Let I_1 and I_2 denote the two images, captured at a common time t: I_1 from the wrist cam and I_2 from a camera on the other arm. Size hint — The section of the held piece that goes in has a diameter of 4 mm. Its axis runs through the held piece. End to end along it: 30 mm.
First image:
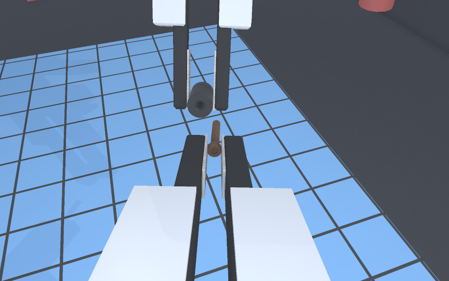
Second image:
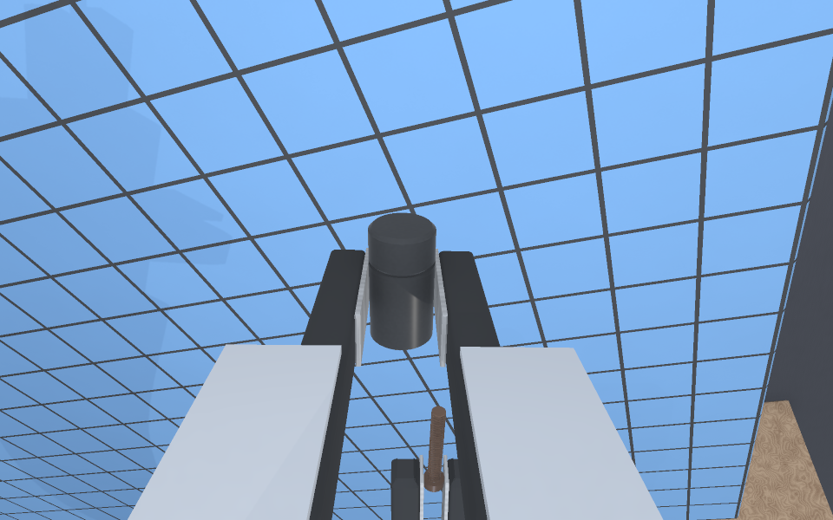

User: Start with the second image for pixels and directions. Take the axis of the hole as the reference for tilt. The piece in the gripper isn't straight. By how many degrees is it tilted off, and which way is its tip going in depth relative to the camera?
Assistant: 3°, tip toward the camera
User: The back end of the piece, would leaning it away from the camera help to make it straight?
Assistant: No
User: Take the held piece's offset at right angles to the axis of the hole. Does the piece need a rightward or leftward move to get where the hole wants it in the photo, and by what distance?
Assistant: Leftward, 10.0 mm
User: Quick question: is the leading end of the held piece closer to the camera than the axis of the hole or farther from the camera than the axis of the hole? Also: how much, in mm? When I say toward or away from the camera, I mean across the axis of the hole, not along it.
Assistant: 1.2 mm farther
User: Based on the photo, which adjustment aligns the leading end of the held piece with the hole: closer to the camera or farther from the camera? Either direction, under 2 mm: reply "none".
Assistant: none
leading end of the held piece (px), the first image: (216, 123)
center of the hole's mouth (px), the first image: (199, 105)
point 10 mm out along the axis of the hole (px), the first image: (198, 111)
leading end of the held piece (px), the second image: (438, 410)
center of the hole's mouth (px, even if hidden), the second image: (401, 332)
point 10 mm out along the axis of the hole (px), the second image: (401, 364)
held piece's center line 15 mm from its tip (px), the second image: (436, 449)
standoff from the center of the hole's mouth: 26.0 mm
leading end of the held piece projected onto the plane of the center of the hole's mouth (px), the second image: (442, 330)
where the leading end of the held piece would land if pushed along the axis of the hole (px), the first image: (217, 107)
